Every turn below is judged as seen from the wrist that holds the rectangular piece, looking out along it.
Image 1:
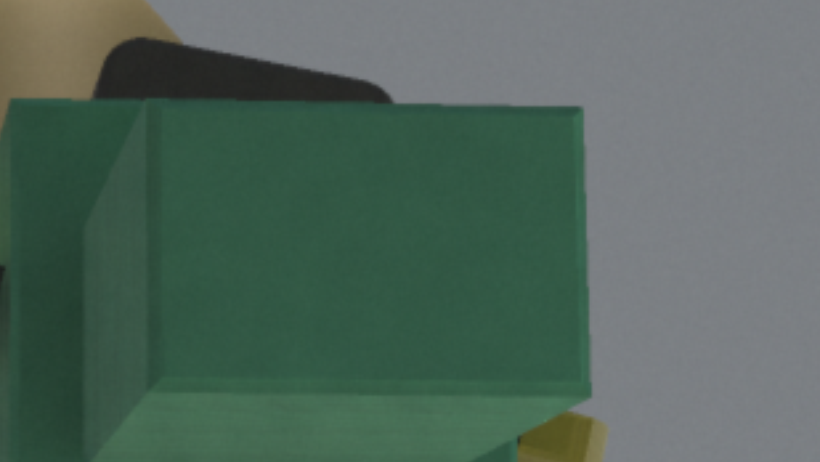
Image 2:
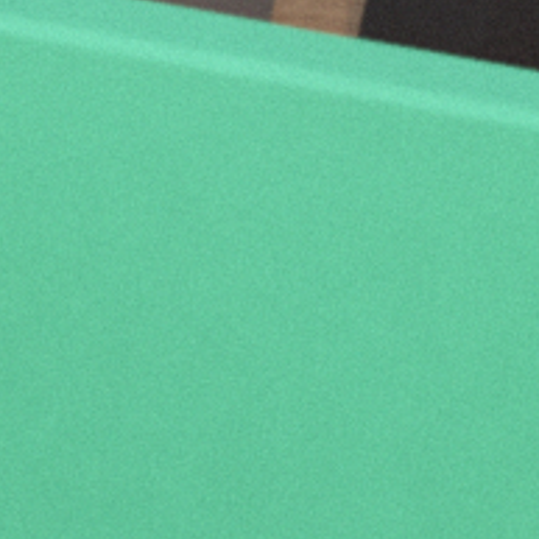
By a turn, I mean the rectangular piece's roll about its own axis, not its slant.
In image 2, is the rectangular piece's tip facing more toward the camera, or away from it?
Away

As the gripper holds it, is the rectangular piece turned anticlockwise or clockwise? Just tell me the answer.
Clockwise
